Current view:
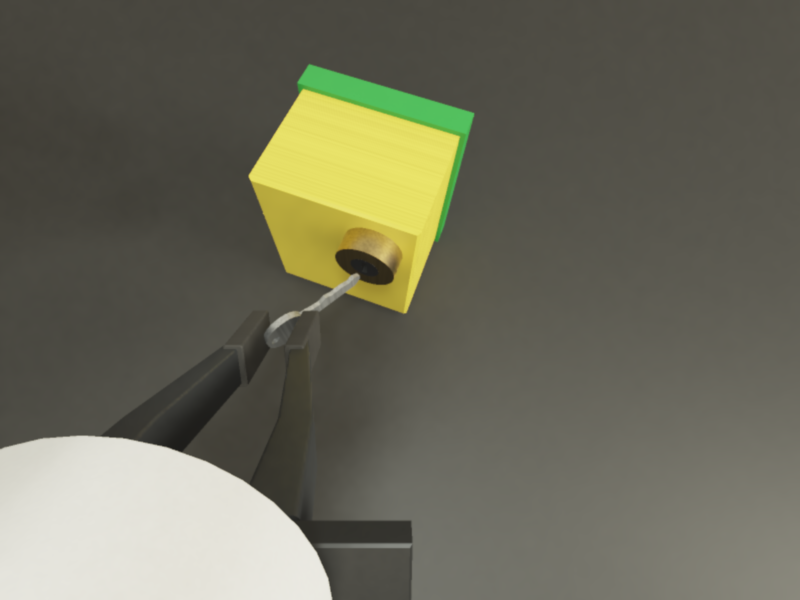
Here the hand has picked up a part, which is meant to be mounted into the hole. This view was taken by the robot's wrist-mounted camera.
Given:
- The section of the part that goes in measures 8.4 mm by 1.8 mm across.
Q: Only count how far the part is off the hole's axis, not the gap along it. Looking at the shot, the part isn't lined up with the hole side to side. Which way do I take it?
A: Right

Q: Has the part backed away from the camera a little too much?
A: No

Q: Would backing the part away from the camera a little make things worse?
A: No

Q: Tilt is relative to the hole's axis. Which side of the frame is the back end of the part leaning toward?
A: Left

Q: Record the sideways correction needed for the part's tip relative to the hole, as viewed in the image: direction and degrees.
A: Left, 28°
